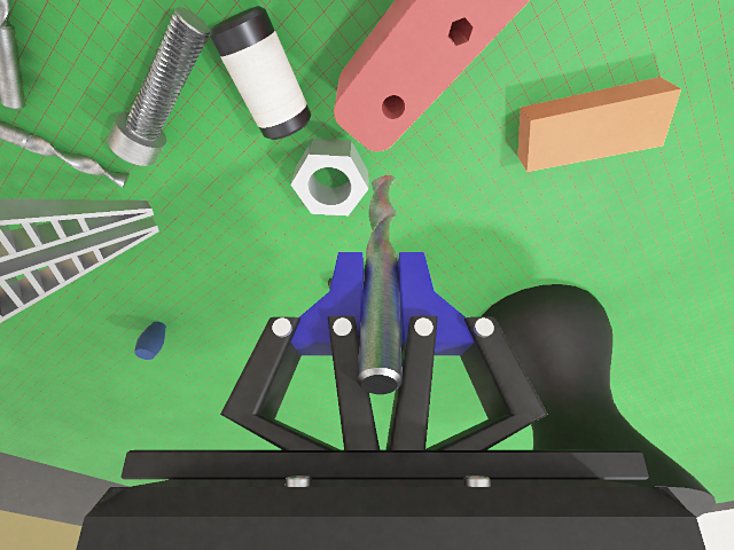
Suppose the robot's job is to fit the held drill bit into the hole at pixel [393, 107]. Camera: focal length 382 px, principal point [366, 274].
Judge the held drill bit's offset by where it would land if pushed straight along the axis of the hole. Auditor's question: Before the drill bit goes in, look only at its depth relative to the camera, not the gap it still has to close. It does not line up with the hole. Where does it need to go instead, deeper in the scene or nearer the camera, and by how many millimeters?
Nearer the camera, 14 mm

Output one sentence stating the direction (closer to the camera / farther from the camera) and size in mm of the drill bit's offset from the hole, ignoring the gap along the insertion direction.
The drill bit is 14 mm farther from the camera.

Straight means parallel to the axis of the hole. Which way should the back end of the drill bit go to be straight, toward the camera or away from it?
Away from the camera, by 2°.

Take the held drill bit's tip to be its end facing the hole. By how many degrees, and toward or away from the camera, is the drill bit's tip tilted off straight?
2 degrees, away from the camera.

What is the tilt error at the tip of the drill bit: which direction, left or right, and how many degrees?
Right, 2°

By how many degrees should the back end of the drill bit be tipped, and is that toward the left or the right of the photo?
2°, toward the right.

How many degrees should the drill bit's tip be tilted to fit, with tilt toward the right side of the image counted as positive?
-2°

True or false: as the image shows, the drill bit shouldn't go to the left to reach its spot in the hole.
True

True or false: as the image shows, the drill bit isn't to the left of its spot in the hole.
False
